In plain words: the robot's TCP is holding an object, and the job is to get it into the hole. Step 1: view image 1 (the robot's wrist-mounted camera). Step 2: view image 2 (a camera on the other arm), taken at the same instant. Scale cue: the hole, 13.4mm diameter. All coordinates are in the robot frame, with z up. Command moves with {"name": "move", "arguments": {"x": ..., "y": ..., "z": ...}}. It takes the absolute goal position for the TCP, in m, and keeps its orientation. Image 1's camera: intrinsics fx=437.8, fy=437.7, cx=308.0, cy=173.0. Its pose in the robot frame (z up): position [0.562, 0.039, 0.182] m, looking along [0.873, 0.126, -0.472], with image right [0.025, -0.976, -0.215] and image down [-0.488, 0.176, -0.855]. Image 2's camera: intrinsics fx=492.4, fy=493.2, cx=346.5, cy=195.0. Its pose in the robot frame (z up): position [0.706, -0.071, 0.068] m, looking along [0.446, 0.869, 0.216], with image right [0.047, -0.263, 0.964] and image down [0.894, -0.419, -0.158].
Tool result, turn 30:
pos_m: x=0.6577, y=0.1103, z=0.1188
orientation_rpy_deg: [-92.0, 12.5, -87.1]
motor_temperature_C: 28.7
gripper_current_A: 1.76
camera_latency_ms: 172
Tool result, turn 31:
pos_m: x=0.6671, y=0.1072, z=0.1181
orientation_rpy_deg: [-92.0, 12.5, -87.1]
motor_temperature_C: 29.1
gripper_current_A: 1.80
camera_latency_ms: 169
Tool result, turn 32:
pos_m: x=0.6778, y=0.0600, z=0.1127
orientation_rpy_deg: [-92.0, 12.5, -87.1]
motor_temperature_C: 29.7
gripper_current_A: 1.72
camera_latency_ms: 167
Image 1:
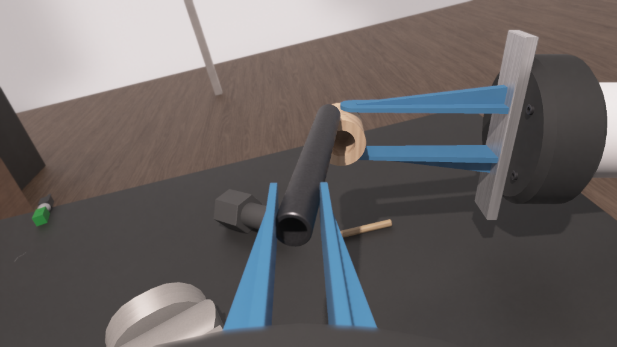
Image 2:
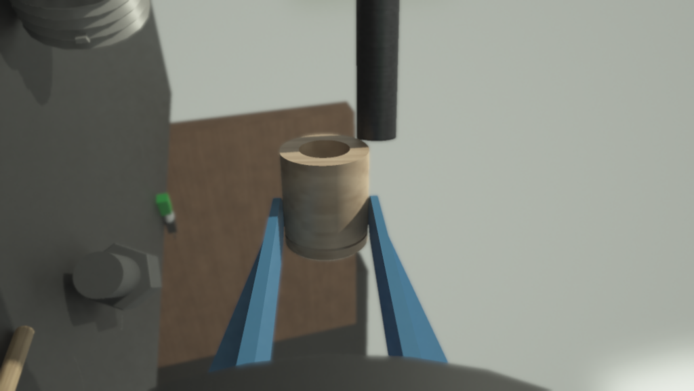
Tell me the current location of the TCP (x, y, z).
x=0.6778, y=0.0600, z=0.1127
